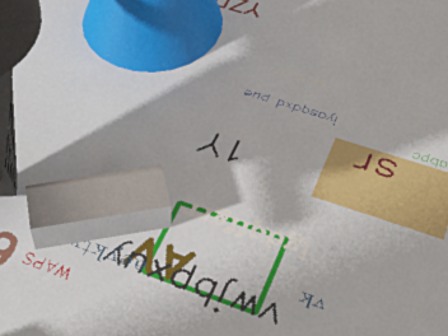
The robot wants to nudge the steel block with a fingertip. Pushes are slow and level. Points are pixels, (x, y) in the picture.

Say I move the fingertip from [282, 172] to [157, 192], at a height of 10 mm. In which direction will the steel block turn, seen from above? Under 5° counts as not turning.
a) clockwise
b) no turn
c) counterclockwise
b
